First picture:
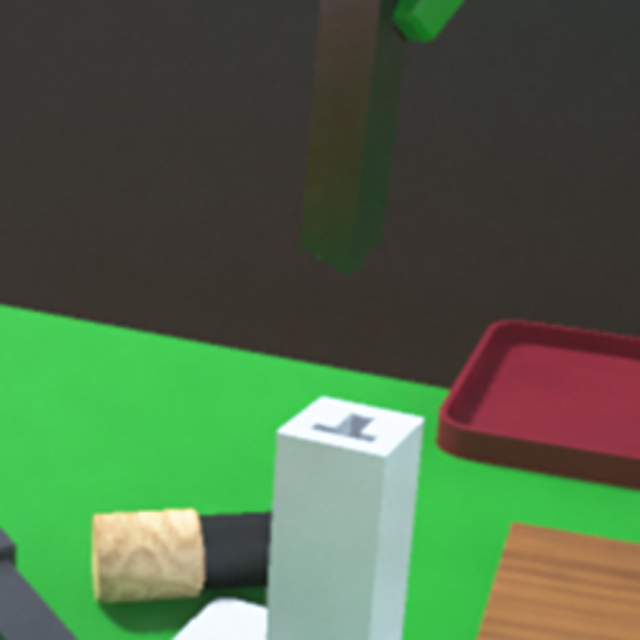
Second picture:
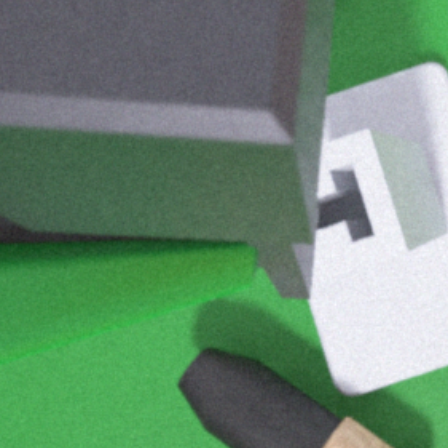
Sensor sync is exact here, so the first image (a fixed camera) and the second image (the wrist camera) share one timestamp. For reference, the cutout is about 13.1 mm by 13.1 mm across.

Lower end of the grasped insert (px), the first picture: (348, 251)
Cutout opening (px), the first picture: (352, 424)
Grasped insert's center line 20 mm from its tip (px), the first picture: (358, 156)
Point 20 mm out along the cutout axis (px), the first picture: (360, 328)
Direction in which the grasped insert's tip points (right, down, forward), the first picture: [-0.10, 0.78, 0.62]
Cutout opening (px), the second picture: (327, 210)
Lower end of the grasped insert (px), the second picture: (266, 249)
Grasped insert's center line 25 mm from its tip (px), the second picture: (249, 216)
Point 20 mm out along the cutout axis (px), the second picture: (294, 214)
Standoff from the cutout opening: 34 mm
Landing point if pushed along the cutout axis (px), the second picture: (328, 235)
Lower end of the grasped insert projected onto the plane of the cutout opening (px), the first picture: (335, 419)
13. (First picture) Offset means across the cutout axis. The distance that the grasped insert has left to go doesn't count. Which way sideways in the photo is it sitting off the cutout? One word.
left
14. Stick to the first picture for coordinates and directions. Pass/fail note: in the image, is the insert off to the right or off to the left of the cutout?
Off to the left
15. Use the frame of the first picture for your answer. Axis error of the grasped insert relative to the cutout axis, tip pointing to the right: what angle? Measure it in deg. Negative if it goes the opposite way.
-2
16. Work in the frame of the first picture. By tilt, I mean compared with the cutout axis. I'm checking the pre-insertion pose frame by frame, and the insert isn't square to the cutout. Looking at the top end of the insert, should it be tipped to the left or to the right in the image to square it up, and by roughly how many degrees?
To the left, about 2°
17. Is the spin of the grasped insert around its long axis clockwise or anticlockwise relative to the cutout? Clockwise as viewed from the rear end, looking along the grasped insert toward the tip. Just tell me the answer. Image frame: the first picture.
Clockwise
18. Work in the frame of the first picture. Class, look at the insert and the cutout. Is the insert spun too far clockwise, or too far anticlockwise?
clockwise
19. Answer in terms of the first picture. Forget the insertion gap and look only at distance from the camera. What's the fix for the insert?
Move it toward the camera.
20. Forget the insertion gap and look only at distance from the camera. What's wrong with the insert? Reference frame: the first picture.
Too far from the camera.
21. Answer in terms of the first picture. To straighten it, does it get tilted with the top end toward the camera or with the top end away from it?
Top away
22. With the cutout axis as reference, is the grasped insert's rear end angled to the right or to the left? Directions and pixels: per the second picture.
Right
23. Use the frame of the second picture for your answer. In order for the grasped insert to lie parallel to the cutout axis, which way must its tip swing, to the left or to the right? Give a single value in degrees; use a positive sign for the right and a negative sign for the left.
12
